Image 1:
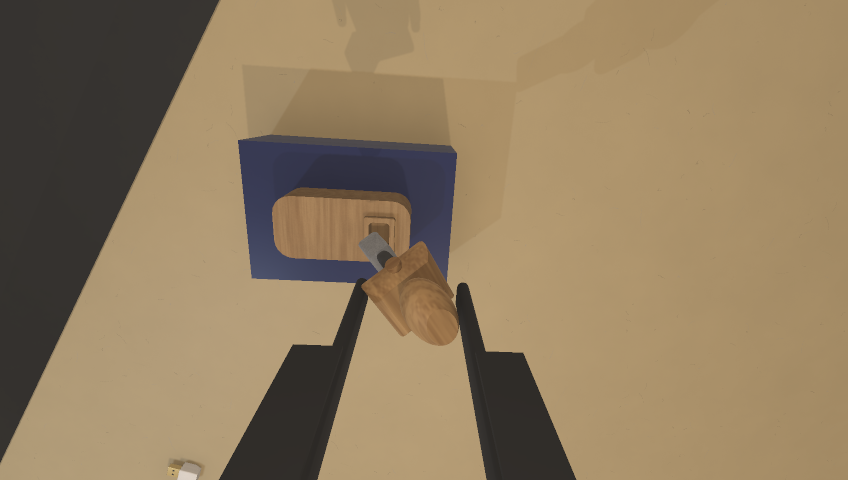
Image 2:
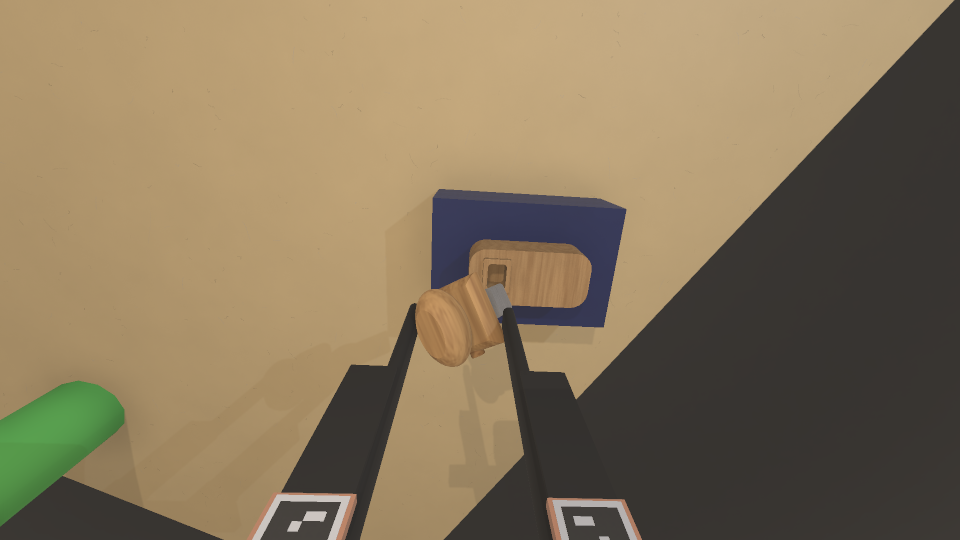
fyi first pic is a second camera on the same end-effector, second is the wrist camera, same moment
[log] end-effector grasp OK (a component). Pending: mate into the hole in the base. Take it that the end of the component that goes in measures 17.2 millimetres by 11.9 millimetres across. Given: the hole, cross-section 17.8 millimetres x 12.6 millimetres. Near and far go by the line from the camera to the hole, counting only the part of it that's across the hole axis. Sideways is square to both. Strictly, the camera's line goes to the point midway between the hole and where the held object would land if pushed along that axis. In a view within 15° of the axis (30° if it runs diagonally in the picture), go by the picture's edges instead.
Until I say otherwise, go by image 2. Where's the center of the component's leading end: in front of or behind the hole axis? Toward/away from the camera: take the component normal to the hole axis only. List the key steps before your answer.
Image 2: tip at [499, 298], hole at [496, 276]
Image 1: tip at [373, 247], hole at [378, 237]
Let g be the gap along the axis, d the offset away from image 2's camera, and s the offset to the right in image 2
s ≈ -1.0 mm
In image 2 it looks 13.2 mm out along the axis: 0.35 g + 0.94 d + 0.01 s = 13.2
In image 1 it looks 6.1 mm out along the axis: 0.33 g - 0.81 d + 0.49 s = 6.1
Solving: g = 28.5 mm, d = 3.5 mm
Answer: Behind
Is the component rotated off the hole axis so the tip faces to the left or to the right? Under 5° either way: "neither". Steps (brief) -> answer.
Tip at [499, 298]
50 mm back along its center line: [457, 320]
If it were straight, that would be at [507, 341]
The difference has a component of 45.6 px to the left
At about 2.13 px/mm, that's 45.6 / 2.13 = 21.4 mm
Its rear end leans asin(21.4 / 50) = 25° that way, so its tip points to the right
Answer: Right
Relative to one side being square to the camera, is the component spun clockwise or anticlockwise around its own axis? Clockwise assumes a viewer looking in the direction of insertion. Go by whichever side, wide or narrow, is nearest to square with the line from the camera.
Clockwise
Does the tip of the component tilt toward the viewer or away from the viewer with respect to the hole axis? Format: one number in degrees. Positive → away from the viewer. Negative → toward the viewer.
+16
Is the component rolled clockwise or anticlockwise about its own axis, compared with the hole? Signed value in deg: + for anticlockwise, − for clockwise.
+32
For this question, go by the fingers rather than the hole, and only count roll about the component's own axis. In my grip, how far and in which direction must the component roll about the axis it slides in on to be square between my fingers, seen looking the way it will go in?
30° clockwise
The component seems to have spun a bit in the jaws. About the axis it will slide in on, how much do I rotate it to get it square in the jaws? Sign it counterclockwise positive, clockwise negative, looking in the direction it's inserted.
-30°
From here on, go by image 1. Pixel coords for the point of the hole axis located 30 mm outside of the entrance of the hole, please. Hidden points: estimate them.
[373, 254]
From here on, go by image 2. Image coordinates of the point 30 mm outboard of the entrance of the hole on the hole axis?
[500, 294]
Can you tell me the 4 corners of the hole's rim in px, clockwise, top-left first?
[488, 263], [507, 264], [505, 289], [486, 288]
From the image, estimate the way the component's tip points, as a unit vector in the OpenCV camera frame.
[0.45, -0.14, 0.88]
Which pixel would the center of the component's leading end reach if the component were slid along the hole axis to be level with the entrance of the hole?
[496, 281]
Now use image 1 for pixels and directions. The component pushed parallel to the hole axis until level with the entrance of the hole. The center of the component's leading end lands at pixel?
[379, 231]
